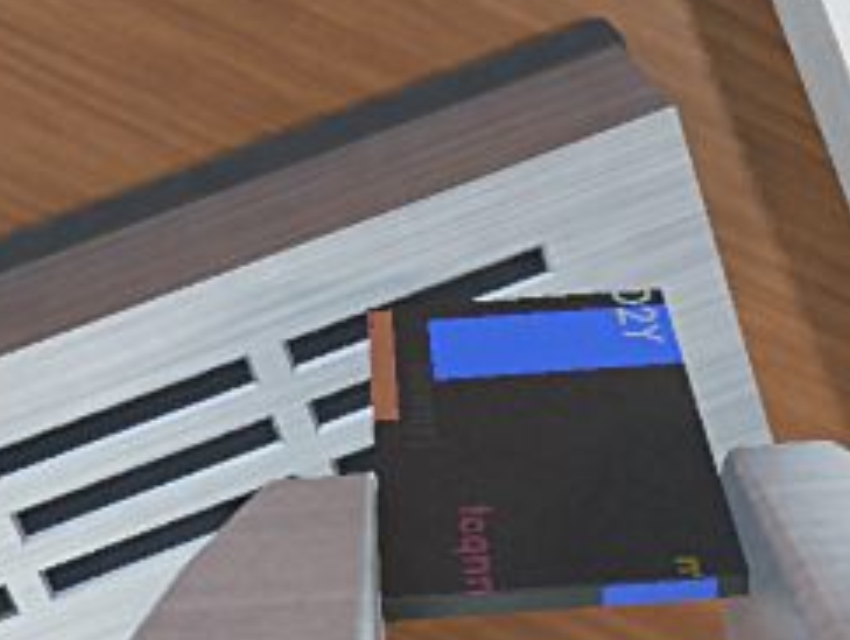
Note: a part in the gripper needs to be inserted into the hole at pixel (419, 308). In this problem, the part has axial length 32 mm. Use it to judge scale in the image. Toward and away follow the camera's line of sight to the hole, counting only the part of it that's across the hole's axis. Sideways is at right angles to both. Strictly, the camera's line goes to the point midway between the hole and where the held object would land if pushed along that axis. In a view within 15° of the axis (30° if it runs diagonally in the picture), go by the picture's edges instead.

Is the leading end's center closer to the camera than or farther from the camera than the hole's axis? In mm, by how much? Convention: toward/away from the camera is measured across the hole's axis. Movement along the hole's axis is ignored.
5 mm closer
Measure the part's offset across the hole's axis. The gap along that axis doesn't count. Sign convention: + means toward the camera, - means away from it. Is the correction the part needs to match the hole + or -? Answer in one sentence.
The correction is -.
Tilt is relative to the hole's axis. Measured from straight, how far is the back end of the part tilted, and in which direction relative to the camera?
6°, away from the camera
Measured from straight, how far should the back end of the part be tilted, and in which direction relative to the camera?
6°, toward the camera
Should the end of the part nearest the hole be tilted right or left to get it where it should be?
left
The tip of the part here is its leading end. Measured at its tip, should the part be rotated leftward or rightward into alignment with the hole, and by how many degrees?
Leftward, 9°
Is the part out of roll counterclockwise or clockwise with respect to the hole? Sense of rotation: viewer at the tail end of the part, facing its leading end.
Clockwise
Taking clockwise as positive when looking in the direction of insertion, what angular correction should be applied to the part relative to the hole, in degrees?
-14°
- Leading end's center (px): [514, 307]
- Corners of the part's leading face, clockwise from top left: [367, 307], [660, 286], [660, 307], [369, 328]
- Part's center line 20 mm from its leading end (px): [543, 473]
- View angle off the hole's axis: 28 degrees
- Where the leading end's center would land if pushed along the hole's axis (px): [479, 234]
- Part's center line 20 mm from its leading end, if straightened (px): [576, 435]
